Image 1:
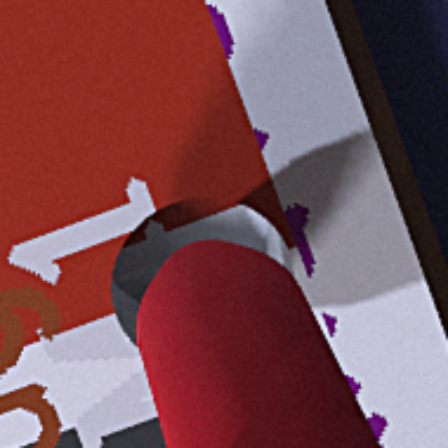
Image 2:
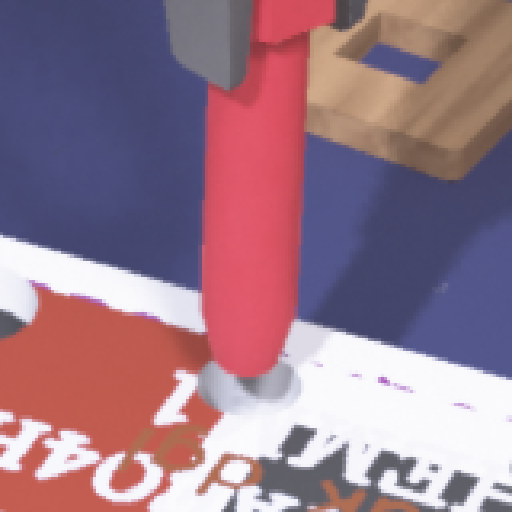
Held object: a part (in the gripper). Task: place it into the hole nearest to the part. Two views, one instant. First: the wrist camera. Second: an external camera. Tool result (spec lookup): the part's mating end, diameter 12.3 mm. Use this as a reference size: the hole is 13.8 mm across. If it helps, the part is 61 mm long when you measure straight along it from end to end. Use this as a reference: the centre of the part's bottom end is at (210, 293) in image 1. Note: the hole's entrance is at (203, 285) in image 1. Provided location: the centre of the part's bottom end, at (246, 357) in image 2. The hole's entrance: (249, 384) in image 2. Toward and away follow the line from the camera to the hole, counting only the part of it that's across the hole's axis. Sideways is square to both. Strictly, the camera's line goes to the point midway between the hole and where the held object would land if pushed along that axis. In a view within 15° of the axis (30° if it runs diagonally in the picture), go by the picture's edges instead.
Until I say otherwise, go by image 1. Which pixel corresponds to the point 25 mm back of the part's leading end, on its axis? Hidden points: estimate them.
(260, 421)

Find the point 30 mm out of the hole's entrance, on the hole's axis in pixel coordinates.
(261, 438)

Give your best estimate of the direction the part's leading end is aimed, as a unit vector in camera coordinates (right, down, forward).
[0.00, -0.21, 0.98]

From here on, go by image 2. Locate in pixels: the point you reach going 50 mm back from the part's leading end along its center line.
(260, 23)

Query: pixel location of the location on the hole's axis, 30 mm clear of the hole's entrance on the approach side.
(257, 190)

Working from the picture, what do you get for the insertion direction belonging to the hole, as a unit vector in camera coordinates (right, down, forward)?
[-0.05, 0.83, 0.56]

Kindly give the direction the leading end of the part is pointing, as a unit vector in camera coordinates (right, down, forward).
[-0.05, 0.83, 0.56]

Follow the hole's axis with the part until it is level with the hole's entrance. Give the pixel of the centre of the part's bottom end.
(245, 382)

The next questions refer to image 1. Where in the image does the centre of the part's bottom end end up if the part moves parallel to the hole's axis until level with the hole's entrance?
(203, 276)

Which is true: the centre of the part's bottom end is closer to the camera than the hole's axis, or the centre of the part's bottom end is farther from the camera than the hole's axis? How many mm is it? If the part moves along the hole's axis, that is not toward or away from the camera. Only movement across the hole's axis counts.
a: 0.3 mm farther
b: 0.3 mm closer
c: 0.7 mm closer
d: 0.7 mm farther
c

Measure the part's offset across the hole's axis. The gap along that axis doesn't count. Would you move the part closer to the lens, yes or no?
No

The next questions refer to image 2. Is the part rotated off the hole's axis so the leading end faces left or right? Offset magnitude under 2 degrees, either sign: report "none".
none
